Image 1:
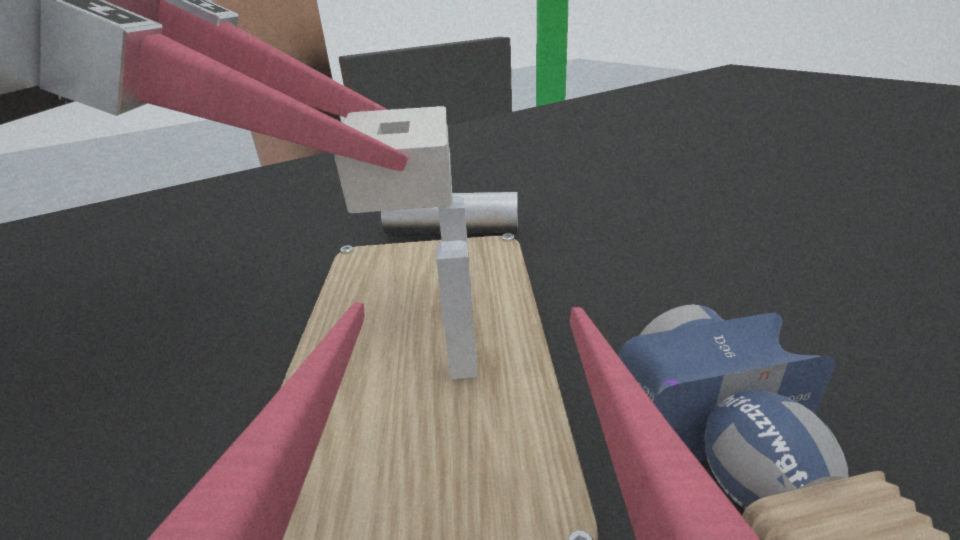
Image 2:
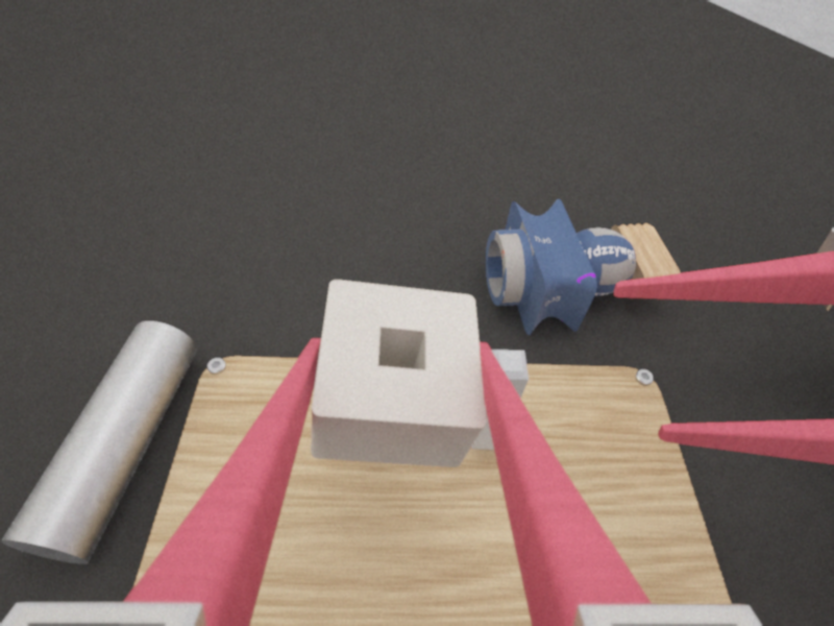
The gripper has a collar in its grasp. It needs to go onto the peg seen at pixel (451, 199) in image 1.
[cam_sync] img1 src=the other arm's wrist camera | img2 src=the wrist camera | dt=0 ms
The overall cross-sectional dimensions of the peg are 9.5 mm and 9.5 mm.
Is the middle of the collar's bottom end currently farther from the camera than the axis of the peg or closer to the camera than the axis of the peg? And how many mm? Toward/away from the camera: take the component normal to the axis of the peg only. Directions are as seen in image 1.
closer, 2.5 mm
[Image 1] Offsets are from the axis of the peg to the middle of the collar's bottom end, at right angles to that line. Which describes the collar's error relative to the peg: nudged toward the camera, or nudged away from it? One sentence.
It's nudged toward the camera.
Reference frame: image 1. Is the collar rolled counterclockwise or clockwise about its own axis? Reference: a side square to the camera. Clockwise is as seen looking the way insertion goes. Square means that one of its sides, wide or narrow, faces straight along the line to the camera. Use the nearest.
clockwise
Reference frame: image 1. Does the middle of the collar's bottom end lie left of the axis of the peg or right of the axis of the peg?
left
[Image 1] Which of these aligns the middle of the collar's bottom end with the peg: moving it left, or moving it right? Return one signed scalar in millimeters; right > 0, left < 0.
+16.4
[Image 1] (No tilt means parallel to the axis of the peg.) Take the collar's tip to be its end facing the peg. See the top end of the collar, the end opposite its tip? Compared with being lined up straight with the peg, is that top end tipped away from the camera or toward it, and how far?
Toward the camera, 7 degrees.
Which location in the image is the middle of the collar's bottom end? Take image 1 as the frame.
[403, 185]
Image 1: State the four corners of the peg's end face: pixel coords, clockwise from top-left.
[442, 196], [459, 195], [459, 201], [442, 203]
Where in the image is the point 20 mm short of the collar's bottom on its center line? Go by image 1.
[394, 130]
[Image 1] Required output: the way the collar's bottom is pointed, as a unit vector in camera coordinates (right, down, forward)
[0.04, 0.79, 0.62]
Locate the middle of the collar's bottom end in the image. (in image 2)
[389, 395]
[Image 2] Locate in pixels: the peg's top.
[378, 357]
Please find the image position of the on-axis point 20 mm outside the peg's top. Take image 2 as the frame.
[376, 313]
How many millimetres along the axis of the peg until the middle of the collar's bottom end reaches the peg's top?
8.2 mm
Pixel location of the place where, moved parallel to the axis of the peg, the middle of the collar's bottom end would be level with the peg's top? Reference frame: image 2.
[389, 411]
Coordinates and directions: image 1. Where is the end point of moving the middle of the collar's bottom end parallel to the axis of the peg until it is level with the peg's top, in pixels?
[406, 206]
